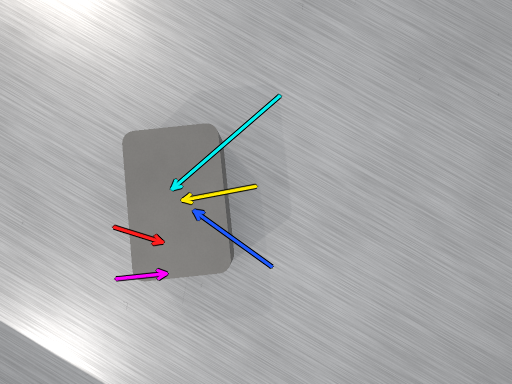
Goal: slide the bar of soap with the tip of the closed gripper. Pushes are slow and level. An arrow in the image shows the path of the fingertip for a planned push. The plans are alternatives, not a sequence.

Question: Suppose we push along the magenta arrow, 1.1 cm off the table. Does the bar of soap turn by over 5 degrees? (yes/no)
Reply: yes

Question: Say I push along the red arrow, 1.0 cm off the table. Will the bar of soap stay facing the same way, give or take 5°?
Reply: No.

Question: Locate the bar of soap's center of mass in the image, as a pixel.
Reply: [181, 201]
